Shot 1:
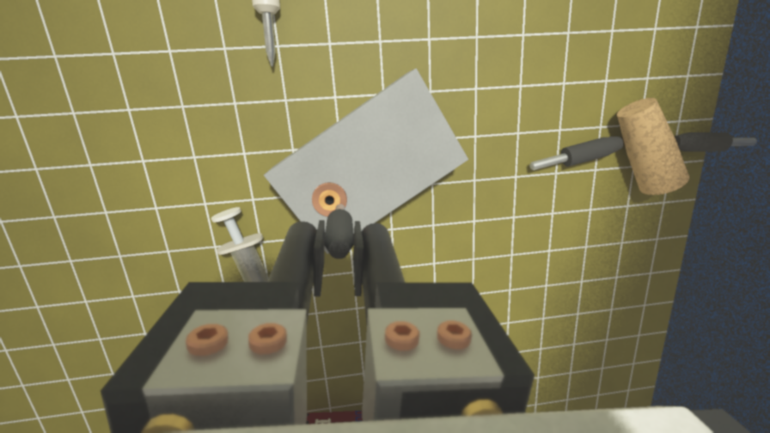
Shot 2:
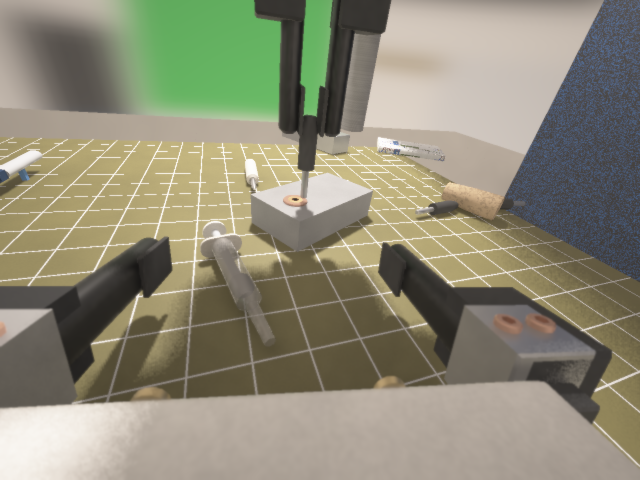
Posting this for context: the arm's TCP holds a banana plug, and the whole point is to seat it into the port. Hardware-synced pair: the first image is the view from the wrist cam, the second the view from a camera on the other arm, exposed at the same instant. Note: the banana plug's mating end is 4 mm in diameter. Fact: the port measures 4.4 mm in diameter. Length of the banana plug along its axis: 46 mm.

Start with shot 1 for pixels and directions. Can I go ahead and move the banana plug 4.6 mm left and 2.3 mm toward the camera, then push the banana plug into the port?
Yes. It's already straight, so go ahead.
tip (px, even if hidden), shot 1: (340, 208)
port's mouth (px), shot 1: (329, 200)
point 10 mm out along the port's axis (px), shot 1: (328, 206)
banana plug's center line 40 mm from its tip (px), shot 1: (339, 242)
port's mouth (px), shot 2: (295, 199)
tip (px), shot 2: (303, 197)
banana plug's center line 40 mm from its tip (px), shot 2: (309, 127)
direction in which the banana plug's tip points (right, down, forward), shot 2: [-0.11, 0.84, 0.54]
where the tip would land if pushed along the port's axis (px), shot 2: (303, 201)
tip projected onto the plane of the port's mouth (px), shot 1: (340, 206)
